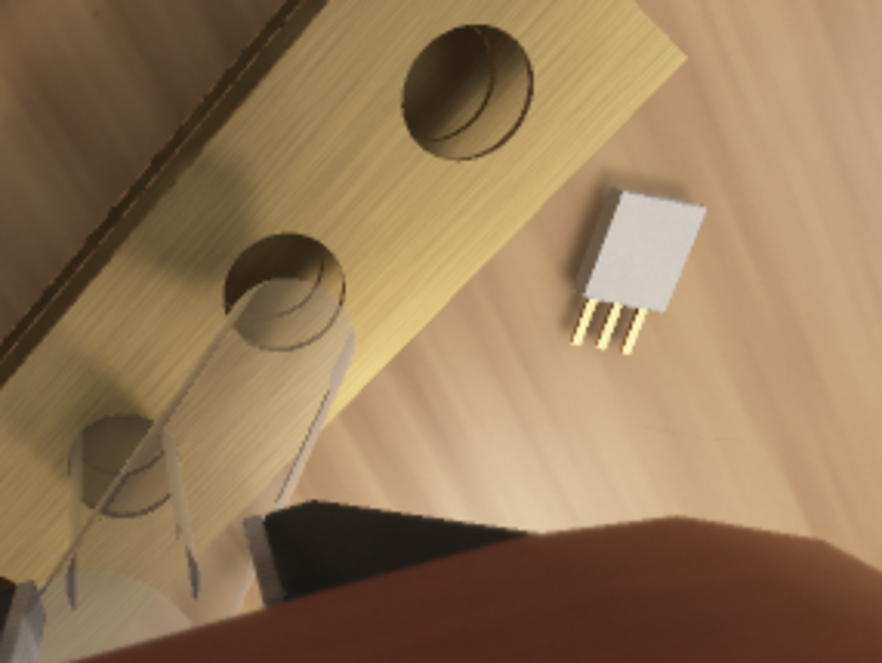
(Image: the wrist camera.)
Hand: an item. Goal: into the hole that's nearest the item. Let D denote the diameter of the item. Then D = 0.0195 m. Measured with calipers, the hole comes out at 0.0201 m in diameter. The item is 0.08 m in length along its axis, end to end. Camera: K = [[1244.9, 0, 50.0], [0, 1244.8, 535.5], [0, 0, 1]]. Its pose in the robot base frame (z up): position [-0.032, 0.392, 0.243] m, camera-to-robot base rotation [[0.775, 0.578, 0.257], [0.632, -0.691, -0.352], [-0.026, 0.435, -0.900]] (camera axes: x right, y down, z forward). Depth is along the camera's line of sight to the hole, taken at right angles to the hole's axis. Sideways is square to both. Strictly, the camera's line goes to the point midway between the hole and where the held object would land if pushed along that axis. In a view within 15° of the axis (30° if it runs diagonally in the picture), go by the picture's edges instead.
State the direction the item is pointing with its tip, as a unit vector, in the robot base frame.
[0.19, 0.32, -0.93]
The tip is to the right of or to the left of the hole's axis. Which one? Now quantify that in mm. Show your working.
Tip at [291, 337], hole at [283, 293]
Gap along the axis ≈ 21.9 mm
Pushed straight in, it lands at [271, 299]
Its miss has a component of 13.6 px to the left
Scale that way ≈ 6.21 px/mm
Offset = 13.6 / 6.21 = 2.2 mm
=> 2.2 mm left
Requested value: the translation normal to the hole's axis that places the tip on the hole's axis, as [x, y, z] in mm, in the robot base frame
[0.9, 2.0, 0.0]
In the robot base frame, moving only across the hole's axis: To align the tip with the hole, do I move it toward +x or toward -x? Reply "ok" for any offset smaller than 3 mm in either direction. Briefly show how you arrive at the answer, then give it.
Move to the right ≈ 2.2 mm, along [0.34, 0.94, 0.00]
Move further from the camera ≈ 0.2 mm, along [0.94, -0.34, 0.00]
x: 2.2 × 0.34 + 0.2 × 0.94 = 0.9 mm
=> ok
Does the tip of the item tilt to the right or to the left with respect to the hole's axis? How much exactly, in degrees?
22° right
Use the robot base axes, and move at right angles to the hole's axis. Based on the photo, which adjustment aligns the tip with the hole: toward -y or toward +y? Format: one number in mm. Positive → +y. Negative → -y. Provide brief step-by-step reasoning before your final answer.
Move to the right ≈ 2.2 mm, along [0.34, 0.94, 0.00]
Move further from the camera ≈ 0.2 mm, along [0.94, -0.34, 0.00]
y: 2.2 × 0.94 + 0.2 × -0.34 = 2.0 mm
=> 2.0
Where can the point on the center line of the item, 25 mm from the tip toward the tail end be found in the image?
[249, 411]
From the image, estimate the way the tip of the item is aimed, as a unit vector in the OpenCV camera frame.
[0.37, -0.52, 0.77]
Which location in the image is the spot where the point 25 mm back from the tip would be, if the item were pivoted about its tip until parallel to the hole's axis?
[319, 392]
